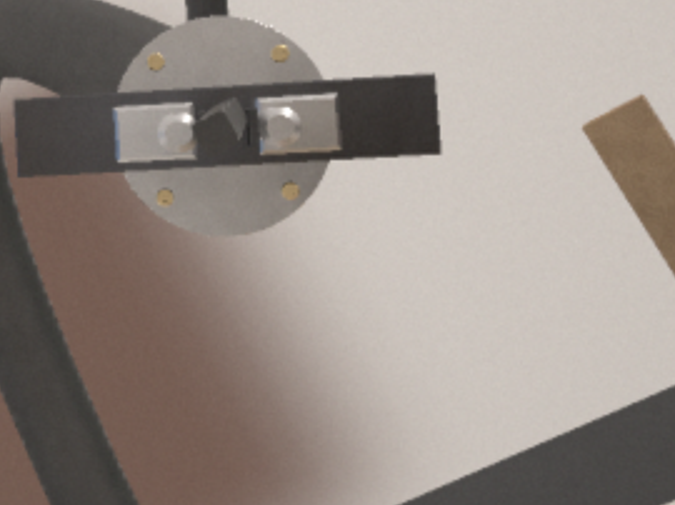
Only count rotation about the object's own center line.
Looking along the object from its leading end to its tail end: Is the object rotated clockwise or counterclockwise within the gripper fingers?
counterclockwise
